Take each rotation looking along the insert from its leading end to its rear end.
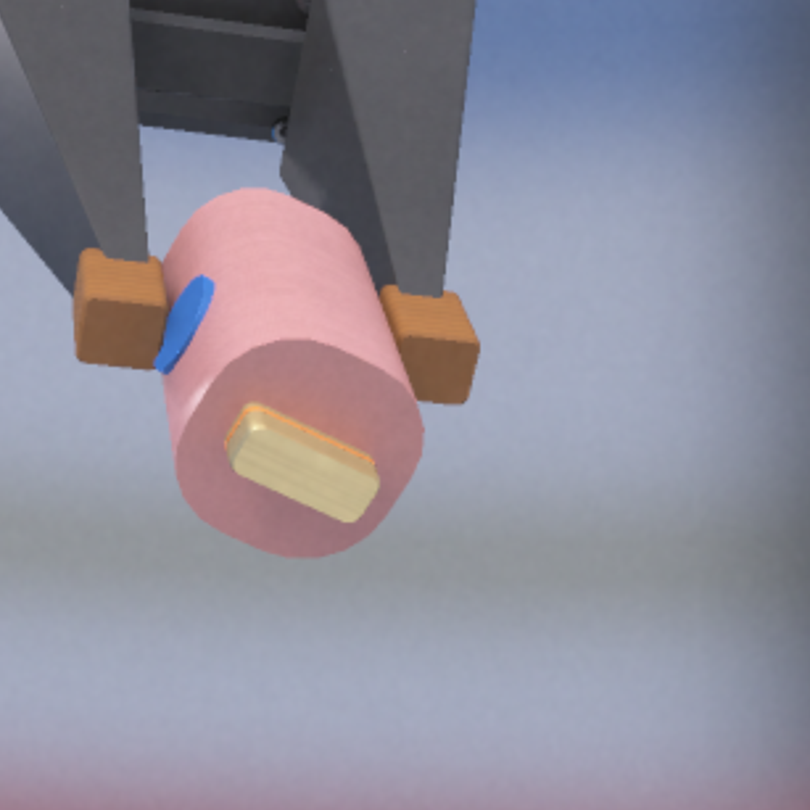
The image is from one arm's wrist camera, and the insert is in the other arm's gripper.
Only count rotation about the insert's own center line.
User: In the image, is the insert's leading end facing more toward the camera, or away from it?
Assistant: Toward
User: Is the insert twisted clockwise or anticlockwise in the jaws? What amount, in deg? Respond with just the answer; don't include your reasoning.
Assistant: Clockwise, 20°
